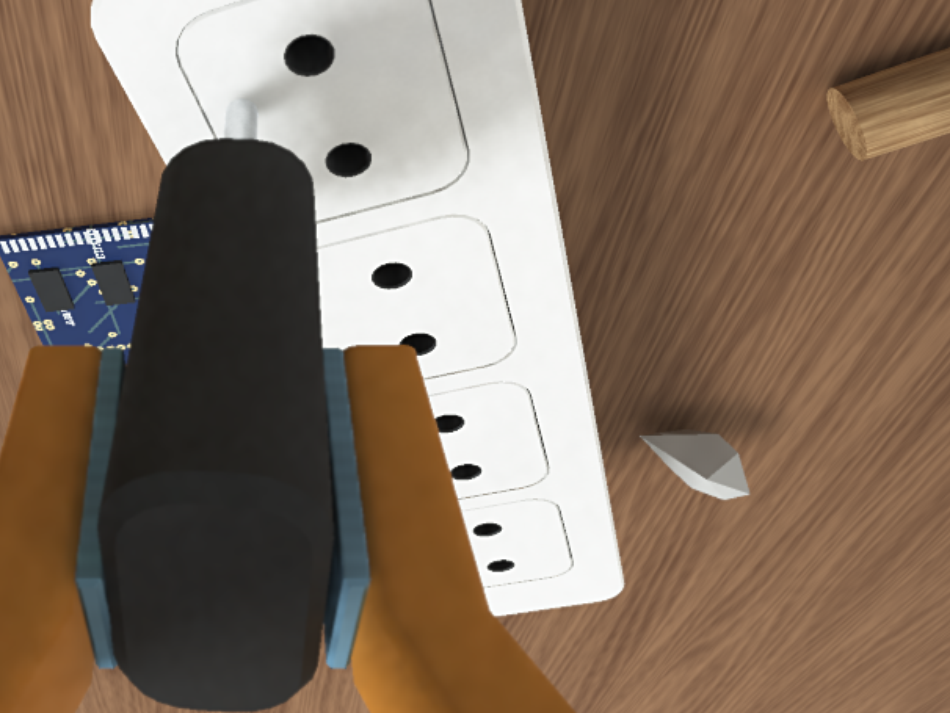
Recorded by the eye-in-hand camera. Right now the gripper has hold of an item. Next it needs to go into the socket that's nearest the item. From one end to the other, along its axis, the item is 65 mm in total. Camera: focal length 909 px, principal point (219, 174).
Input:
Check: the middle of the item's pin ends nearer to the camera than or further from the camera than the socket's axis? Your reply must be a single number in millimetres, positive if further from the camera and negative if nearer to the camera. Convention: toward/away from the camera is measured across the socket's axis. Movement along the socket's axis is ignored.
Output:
8
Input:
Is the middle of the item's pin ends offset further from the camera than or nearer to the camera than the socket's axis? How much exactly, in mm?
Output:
further, 8 mm
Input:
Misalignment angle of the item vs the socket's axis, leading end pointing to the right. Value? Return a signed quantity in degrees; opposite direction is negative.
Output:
2
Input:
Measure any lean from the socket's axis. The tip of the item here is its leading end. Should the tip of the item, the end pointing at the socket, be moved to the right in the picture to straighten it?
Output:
No
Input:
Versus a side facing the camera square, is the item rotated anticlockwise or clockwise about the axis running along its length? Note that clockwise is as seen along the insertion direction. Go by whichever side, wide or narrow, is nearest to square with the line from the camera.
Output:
anticlockwise
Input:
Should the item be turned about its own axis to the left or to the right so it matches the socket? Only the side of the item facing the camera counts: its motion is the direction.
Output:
left
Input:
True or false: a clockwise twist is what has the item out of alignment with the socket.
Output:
True
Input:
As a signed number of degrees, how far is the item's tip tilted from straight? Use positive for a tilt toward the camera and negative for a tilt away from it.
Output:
-8°
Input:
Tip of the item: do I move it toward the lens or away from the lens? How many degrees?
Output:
Toward the lens, 8°
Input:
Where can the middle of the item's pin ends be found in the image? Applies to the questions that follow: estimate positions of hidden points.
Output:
(241, 169)
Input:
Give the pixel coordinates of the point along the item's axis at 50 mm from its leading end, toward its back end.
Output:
(223, 468)
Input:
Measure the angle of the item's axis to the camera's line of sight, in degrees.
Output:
34 degrees
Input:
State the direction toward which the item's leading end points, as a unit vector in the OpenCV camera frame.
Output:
[0.05, -0.57, 0.82]
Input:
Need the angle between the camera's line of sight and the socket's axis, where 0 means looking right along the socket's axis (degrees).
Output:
39 degrees
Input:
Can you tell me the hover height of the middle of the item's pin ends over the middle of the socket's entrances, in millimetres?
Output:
2 mm
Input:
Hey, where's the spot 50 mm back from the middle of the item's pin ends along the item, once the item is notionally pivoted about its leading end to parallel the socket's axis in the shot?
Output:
(249, 507)
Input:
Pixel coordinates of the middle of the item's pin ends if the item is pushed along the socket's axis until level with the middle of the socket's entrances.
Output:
(240, 161)
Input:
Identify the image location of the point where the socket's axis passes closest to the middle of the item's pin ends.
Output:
(330, 118)
